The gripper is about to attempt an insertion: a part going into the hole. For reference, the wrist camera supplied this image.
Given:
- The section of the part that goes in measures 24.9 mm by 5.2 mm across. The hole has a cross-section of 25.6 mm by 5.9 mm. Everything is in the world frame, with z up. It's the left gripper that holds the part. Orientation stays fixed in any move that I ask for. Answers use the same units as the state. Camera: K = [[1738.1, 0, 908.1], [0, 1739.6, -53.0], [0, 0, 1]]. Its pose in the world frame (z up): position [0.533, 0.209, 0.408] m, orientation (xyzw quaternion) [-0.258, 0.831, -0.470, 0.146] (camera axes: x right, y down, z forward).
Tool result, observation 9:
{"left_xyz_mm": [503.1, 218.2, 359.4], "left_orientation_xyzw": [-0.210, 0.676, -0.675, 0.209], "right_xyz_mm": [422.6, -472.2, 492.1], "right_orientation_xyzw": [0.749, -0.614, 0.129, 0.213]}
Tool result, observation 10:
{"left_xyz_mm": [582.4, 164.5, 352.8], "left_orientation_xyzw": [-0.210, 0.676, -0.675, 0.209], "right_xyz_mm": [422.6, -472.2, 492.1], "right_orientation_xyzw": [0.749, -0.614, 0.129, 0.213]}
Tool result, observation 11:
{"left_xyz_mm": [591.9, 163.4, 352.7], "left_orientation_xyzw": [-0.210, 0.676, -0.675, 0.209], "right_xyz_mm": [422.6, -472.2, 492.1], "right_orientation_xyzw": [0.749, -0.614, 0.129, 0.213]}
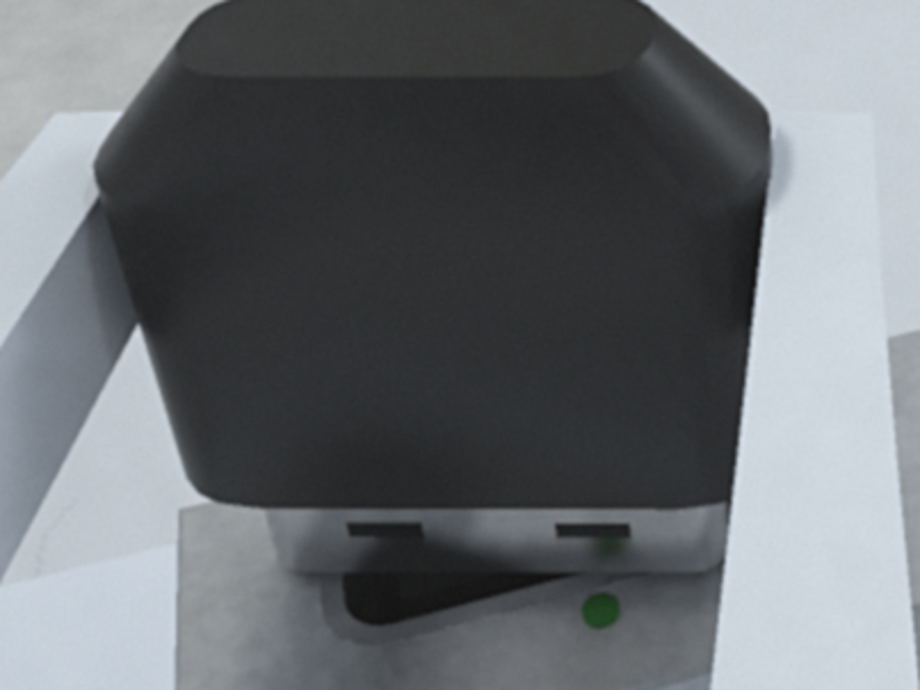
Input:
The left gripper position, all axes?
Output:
[591.9, 163.4, 352.7]
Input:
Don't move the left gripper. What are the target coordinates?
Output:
[591.9, 163.4, 352.7]
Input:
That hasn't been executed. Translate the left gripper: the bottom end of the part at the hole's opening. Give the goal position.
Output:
[588.9, 160.7, 352.5]
